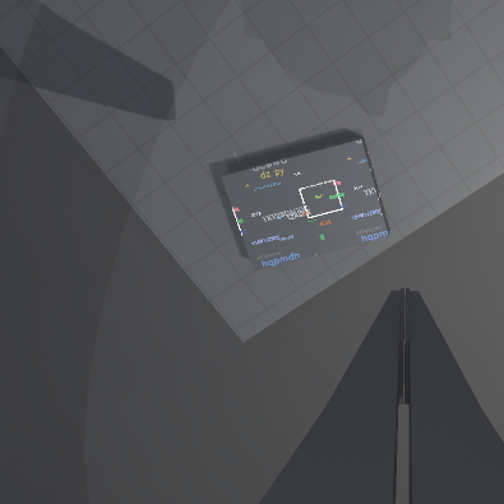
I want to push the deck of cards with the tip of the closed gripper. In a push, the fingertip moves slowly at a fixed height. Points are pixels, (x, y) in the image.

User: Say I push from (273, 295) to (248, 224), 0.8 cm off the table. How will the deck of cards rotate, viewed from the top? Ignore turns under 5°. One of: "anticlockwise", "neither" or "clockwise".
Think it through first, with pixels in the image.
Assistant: In the image, it goes mostly up.
The center of mass is at (308, 203).
The push's line passes left of the center of mass.
Pushing up, left of the center of mass, turns it clockwise.
Answer: clockwise
